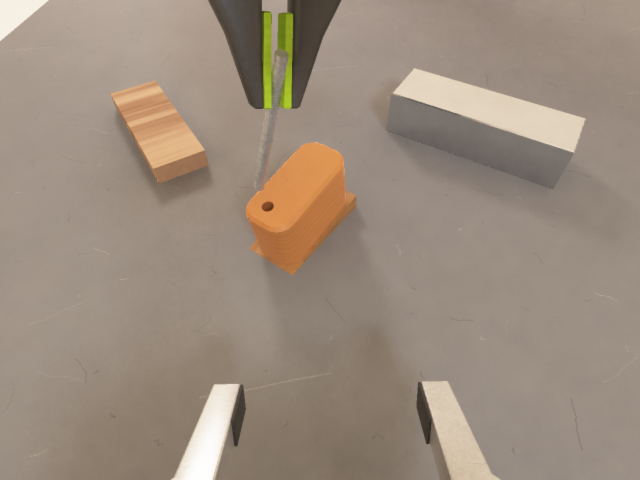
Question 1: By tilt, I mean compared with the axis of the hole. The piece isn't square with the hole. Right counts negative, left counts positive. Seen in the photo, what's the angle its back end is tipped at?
-19°

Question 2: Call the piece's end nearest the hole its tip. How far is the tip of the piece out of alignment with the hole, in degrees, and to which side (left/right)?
19 degrees, left

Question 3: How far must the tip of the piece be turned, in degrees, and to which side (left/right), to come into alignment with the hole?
19 degrees, right

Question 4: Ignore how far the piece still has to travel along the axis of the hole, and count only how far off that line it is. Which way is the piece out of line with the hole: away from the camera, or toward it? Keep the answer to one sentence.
It is out of line away from the camera.

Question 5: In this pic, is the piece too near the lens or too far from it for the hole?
Too far

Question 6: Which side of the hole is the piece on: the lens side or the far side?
the far side

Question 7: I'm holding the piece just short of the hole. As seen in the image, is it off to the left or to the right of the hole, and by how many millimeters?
To the left, 0.9 mm

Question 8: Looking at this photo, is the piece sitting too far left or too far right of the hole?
It's sitting too far left.
